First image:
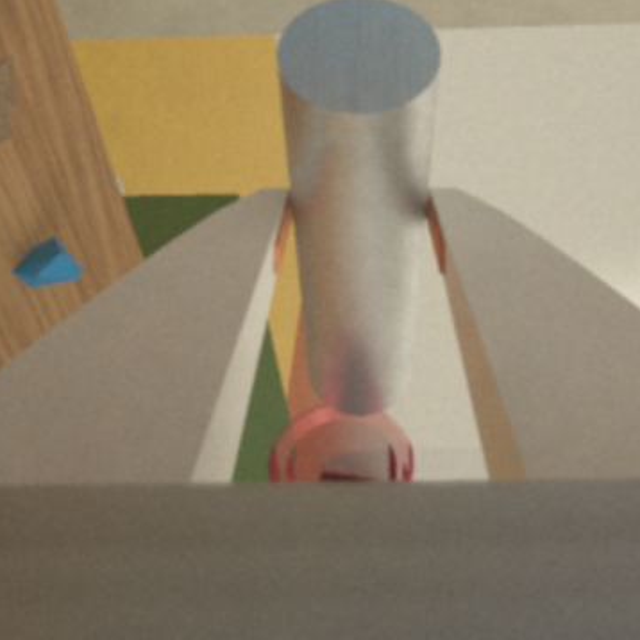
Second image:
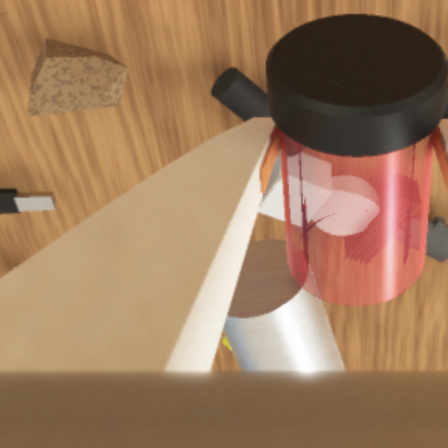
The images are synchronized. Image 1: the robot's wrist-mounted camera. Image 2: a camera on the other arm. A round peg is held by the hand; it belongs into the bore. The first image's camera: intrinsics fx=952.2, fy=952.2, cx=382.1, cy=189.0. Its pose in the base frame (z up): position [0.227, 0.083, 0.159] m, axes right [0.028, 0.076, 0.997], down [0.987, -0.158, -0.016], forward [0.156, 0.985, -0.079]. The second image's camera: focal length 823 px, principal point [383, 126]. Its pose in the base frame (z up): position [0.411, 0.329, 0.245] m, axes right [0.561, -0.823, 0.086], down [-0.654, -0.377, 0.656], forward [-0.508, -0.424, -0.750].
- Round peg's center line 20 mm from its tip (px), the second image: [283, 339]

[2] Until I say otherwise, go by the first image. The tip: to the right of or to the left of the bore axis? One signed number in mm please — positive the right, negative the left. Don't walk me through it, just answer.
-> 4.5
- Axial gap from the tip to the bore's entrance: 2.8 mm
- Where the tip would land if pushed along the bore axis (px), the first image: [360, 376]
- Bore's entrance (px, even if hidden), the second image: [356, 253]
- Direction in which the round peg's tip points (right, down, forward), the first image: [-0.02, 0.59, 0.80]
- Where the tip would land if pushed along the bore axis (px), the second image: [256, 266]
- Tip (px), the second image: [257, 276]
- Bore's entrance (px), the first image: [341, 460]
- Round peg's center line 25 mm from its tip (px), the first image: [359, 307]
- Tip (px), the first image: [359, 367]
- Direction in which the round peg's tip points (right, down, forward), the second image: [-0.18, -0.79, -0.59]

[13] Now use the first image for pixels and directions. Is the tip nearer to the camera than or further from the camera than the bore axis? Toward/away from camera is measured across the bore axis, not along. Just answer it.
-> Further

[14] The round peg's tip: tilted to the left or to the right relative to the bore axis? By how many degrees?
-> 1 degree left
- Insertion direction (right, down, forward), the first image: [0.01, 0.75, 0.67]
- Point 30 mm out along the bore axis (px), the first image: [335, 362]

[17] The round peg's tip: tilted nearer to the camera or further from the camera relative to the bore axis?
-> Further
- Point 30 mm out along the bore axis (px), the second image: [355, 346]
